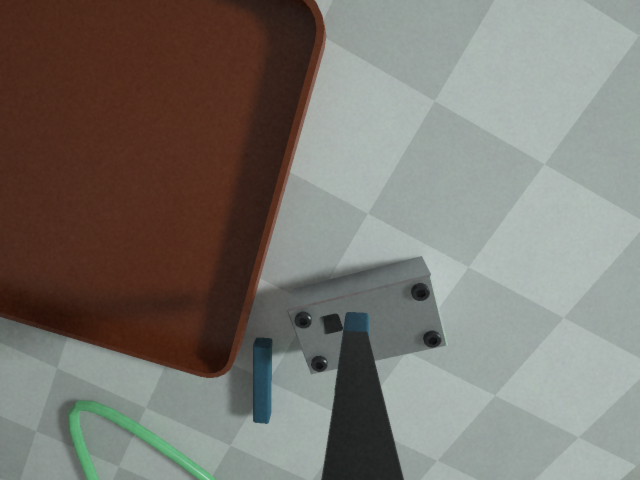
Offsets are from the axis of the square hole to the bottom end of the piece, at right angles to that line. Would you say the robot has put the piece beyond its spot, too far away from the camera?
No
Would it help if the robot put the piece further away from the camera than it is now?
Yes
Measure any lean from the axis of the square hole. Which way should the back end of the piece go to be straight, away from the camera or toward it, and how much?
Away from the camera, 8.1 degrees.
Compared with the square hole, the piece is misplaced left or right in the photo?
Right
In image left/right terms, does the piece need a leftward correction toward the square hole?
Yes
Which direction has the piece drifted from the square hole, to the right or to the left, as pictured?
It has drifted to the right.
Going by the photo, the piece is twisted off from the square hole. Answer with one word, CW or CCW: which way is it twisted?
CW
